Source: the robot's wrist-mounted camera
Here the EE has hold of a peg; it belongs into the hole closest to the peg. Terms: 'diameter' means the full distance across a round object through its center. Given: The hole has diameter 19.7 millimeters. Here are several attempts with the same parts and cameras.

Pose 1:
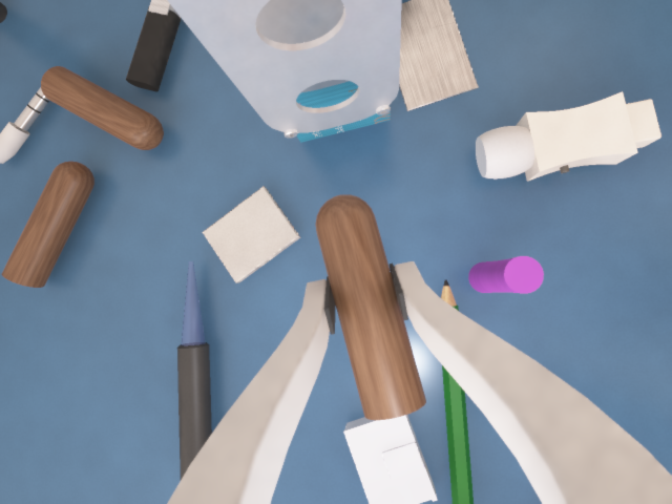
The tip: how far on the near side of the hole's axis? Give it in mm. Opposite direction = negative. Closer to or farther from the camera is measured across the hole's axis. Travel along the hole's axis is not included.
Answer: -4
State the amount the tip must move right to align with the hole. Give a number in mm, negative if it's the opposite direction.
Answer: 3
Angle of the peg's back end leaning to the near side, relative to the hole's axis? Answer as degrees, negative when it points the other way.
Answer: 0
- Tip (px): (338, 196)
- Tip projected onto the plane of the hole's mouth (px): (319, 106)
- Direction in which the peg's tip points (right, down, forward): [-0.25, -0.96, 0.11]

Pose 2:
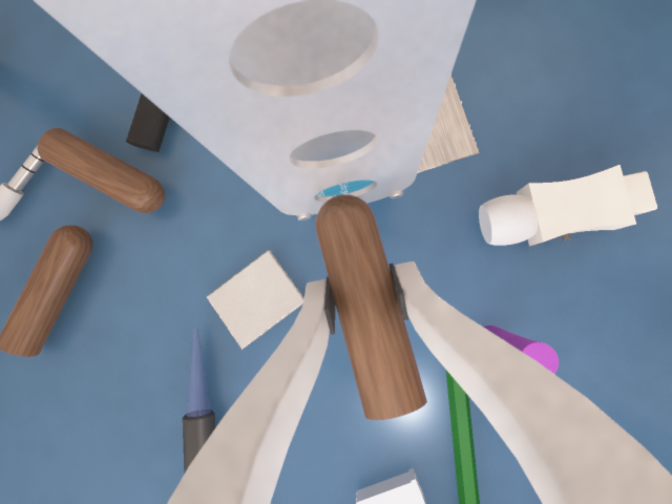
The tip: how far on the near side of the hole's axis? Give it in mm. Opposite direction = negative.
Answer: -1
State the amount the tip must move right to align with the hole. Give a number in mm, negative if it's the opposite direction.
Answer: 3
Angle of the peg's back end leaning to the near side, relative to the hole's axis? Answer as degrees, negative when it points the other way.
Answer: 0
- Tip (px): (337, 196)
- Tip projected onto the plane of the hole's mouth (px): (337, 194)
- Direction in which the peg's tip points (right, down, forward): [-0.26, -0.96, 0.13]

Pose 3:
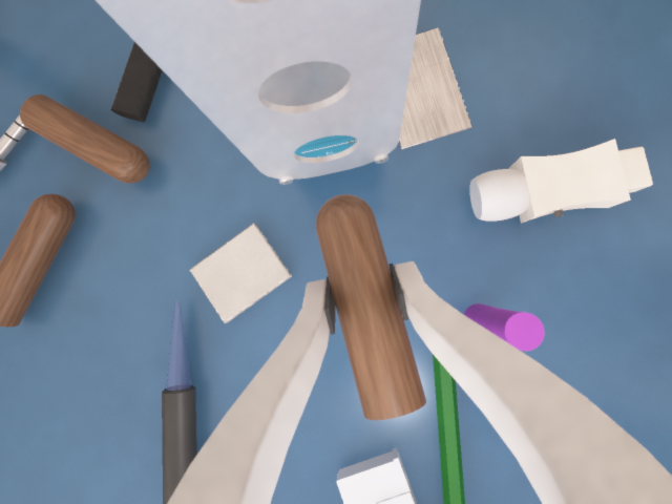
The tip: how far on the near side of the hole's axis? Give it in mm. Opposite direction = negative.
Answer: -7
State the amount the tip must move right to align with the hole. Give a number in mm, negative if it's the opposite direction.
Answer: -1
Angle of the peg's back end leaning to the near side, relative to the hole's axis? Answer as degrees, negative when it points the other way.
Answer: 1
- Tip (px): (338, 196)
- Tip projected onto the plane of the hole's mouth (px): (330, 157)
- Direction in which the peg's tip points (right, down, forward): [-0.25, -0.96, 0.13]

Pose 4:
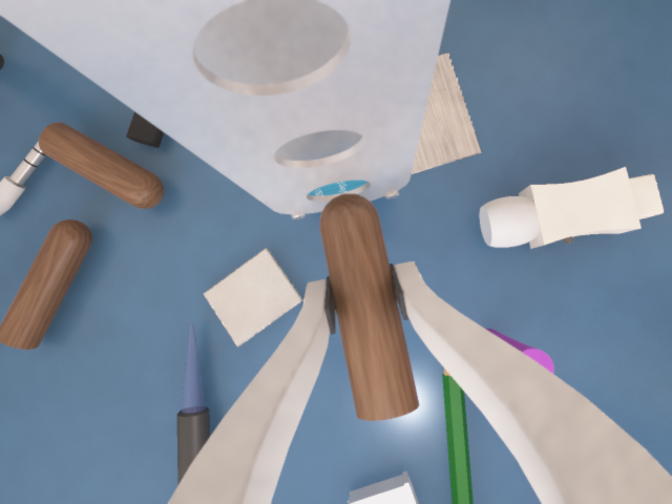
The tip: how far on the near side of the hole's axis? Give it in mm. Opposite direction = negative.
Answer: -3
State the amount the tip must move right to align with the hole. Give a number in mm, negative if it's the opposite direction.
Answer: -1
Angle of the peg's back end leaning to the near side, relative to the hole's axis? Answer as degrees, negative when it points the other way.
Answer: 0
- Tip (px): (343, 195)
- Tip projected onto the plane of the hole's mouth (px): (343, 192)
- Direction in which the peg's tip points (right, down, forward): [-0.19, -0.97, 0.11]

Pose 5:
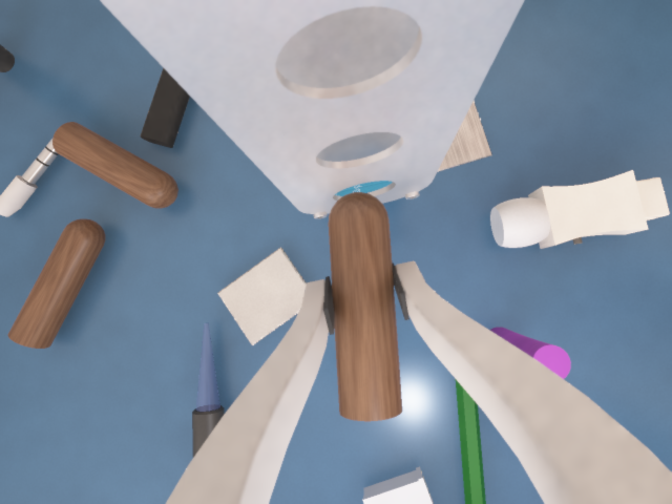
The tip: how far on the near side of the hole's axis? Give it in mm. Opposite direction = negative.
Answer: 2
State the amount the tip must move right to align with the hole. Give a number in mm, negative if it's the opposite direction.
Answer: 2
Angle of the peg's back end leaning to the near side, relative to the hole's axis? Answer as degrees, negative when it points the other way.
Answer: -1
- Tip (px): (356, 193)
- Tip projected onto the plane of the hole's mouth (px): (356, 192)
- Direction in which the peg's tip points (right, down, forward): [-0.06, -0.99, 0.08]
